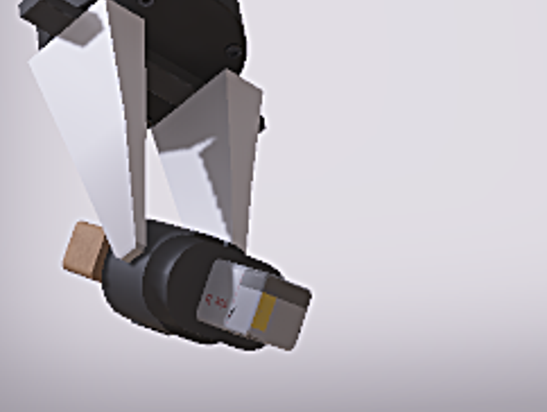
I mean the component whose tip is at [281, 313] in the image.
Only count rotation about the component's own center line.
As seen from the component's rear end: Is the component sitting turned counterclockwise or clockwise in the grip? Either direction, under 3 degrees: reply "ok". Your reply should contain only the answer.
clockwise
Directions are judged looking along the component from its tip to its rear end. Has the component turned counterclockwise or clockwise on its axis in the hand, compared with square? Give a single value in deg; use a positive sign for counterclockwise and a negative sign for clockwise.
5
